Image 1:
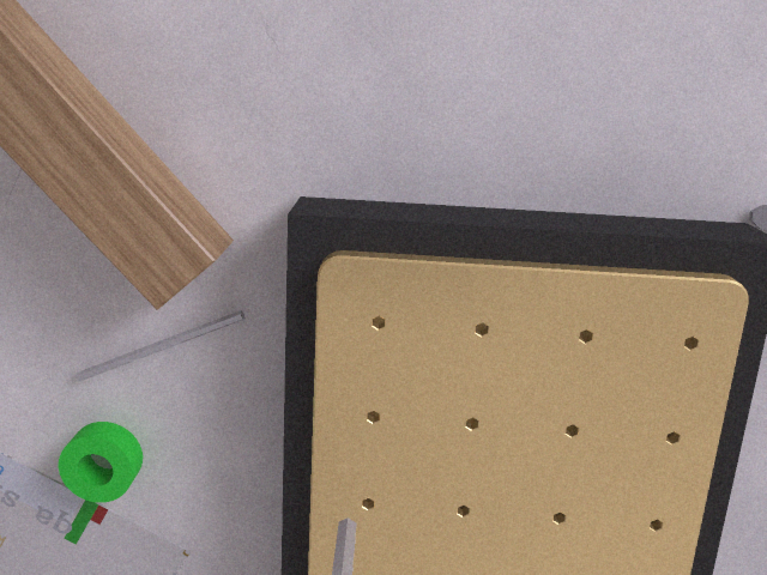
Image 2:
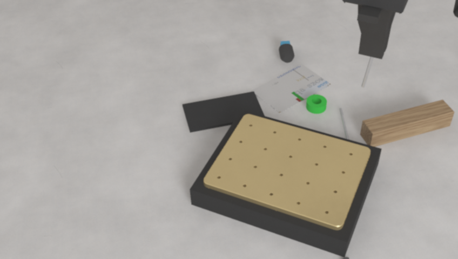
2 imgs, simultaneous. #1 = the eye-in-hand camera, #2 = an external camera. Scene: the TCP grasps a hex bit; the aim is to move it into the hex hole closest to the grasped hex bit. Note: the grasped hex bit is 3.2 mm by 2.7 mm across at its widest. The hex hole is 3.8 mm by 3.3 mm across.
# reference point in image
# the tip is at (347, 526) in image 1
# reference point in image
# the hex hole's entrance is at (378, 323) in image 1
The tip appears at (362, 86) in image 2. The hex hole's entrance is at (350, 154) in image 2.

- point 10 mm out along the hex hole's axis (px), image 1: (377, 336)
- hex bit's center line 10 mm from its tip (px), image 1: (343, 563)
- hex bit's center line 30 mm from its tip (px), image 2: (370, 62)
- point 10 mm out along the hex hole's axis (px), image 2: (352, 147)
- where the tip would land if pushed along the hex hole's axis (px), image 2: (351, 153)
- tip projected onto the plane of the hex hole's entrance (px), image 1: (373, 321)

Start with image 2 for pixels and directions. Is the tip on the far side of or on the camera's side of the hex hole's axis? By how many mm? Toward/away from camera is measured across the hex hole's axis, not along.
far side, 1.2 mm

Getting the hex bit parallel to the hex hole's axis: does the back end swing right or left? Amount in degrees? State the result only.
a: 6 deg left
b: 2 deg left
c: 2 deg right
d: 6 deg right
a

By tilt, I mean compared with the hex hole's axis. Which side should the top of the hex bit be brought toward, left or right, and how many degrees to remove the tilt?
Left, 6°

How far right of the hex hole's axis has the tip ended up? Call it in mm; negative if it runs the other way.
0.4

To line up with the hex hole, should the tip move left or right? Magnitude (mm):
left, 0.4 mm

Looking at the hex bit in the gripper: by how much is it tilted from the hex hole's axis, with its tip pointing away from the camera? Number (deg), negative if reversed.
2

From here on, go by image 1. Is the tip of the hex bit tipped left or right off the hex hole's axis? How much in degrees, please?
left, 1 deg
